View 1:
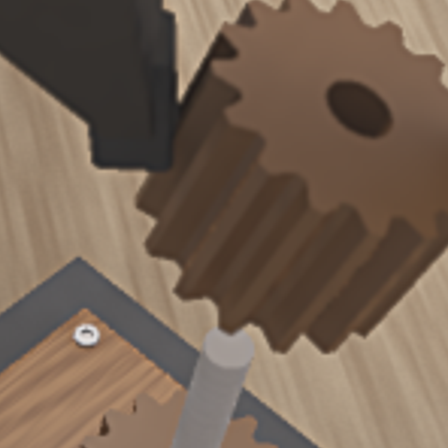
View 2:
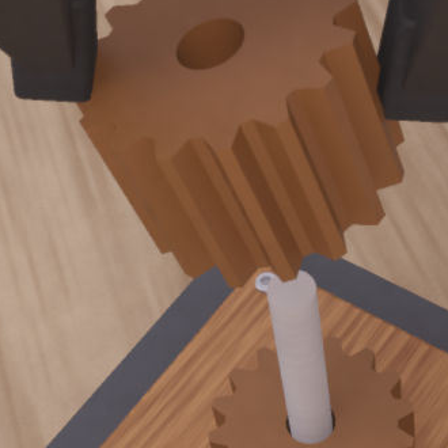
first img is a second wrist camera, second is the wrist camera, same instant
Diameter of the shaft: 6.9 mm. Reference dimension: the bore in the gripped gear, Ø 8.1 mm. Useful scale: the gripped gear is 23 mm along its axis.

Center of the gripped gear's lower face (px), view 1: x=269, y=233
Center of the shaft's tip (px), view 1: x=229, y=346
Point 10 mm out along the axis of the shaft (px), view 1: x=244, y=302
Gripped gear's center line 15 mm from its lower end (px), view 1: x=326, y=155
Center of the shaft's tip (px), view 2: x=291, y=289
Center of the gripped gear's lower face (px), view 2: x=273, y=176
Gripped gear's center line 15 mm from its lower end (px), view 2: x=233, y=93
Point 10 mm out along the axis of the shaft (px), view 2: x=284, y=245
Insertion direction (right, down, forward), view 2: [0.12, 0.64, 0.76]
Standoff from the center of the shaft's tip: 24 mm
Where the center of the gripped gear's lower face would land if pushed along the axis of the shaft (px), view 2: x=289, y=289
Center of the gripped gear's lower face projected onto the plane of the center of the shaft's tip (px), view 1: x=231, y=347
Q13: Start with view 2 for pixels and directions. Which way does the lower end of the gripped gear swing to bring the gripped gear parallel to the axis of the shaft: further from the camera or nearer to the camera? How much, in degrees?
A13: 2° further
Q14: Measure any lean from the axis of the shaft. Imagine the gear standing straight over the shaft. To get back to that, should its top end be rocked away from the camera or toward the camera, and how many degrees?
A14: Toward the camera, 2 degrees.
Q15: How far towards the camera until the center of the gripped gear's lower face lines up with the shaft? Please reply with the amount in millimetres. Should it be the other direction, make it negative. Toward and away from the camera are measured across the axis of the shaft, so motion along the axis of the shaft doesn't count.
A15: 0
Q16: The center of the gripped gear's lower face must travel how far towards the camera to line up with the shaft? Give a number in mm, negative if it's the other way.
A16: 0
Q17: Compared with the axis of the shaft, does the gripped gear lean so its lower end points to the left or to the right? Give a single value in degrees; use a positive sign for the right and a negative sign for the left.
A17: 12
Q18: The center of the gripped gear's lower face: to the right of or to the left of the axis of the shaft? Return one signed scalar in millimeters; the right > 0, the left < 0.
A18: 0
